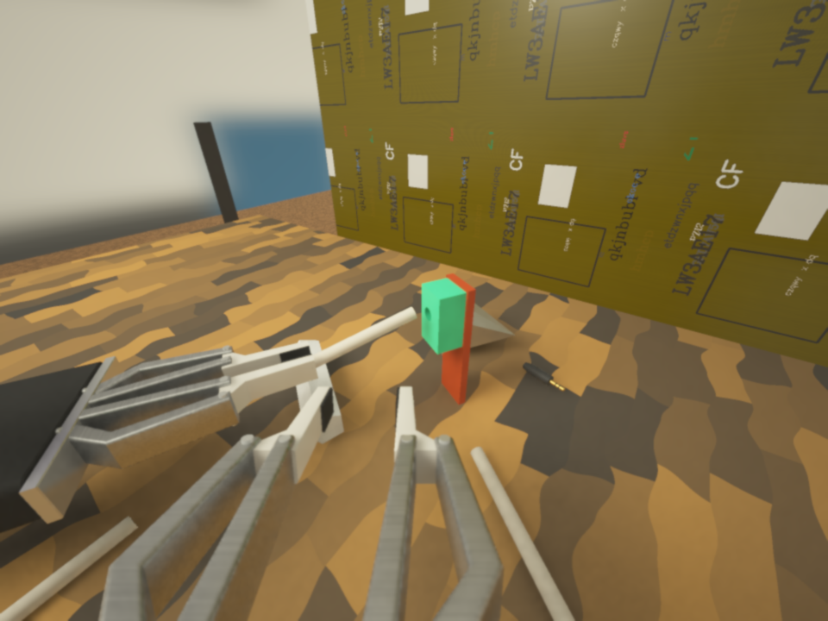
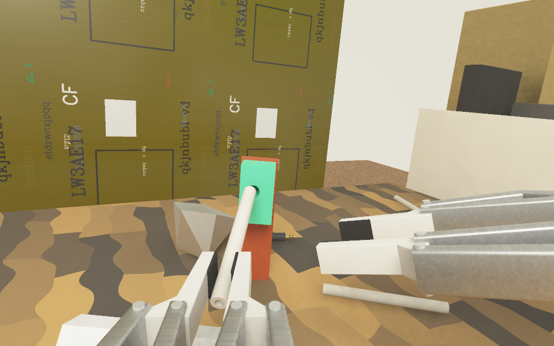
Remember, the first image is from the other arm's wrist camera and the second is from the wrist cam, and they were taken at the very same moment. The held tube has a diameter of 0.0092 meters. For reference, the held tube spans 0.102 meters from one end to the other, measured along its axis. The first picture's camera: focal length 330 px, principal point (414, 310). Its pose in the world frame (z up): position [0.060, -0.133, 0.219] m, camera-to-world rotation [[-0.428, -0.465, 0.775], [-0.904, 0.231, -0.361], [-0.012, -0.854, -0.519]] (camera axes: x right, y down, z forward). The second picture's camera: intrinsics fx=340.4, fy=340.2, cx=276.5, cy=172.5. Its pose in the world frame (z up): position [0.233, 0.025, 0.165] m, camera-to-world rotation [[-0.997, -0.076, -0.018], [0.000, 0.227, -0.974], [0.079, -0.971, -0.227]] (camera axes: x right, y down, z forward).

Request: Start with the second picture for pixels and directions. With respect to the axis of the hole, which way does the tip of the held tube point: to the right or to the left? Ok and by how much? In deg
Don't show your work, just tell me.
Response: Right, 0.2 degrees
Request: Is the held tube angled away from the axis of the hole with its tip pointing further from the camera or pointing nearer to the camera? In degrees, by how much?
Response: Nearer, 16.8 degrees
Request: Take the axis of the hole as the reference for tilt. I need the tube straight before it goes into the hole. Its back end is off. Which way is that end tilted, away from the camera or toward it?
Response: Away from the camera.
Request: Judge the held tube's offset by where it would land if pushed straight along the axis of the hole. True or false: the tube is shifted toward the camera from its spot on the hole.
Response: True
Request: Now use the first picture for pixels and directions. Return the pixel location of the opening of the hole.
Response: (427, 314)
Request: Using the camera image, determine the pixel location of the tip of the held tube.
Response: (414, 312)
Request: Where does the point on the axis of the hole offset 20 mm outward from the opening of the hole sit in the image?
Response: (403, 320)
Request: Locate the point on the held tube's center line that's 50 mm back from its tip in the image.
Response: (351, 343)
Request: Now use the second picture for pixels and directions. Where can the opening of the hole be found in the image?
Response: (252, 191)
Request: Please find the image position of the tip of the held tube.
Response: (249, 191)
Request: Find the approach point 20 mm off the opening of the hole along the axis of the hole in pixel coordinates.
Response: (250, 199)
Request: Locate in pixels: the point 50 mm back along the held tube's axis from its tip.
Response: (238, 234)
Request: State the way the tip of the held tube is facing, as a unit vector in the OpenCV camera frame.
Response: [0.08, -0.49, 0.87]
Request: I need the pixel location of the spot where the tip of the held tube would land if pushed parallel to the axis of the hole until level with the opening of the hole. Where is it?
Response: (250, 187)
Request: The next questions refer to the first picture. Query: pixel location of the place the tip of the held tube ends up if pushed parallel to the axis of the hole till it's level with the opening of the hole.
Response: (426, 309)
